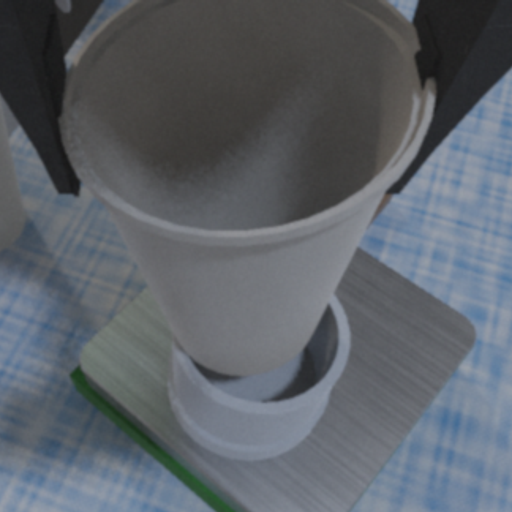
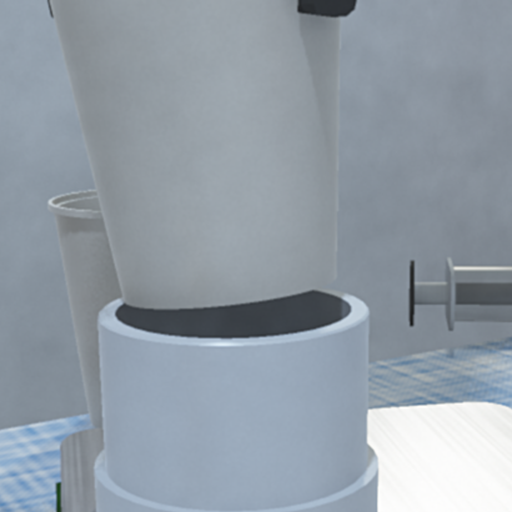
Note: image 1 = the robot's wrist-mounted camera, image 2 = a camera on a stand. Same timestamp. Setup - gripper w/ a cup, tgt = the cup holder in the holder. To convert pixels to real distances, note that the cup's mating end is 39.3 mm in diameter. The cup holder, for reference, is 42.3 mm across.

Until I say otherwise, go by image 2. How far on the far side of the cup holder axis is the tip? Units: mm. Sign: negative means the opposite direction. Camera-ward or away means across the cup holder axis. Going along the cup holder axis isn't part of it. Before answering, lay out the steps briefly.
Image 2: tip at [230, 287], cup holder at [233, 308]
Image 1: tip at [242, 309], cup holder at [260, 329]
Let g be the gap along the axis, d the offset away from image 2's camera, and s the offset to the right in image 2
s ≈ -0.5 mm
In image 2 it looks 3.9 mm out along the axis: 0.97 g + 0.23 d = 3.9
In image 1 it looks -6.1 mm across the axis (right is positive): -0.84 d + 0.55 s = -6.1
Solving: g = 2.4 mm, d = 6.9 mm
Final answer: 6.9
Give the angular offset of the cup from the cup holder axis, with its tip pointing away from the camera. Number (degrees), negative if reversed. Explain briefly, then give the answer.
If it were straight, the cup would be seen about 78° from end-on
It's seen about 82° from end-on
Its top leans 82 - 78 = 4° further from the camera, so its tip points nearer to the camera
Final answer: -4
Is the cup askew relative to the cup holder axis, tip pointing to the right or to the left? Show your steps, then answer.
Tip at [230, 287]
50 mm back along its center line: [198, 9]
If it were straight, that would be at [223, 6]
The difference has a component of 26.0 px to the left
At about 5.7 px/mm, that's 26.0 / 5.7 = 4.6 mm
Its top leans asin(4.6 / 50) = 5° that way, so its tip points to the right
Final answer: Right
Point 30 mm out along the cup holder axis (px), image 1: [279, 264]
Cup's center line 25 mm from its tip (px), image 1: [242, 253]
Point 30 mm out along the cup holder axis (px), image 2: [229, 139]
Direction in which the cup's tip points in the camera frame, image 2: [0.11, 0.98, 0.17]
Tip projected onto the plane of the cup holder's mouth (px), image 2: [230, 300]
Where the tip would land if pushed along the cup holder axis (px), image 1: [242, 313]
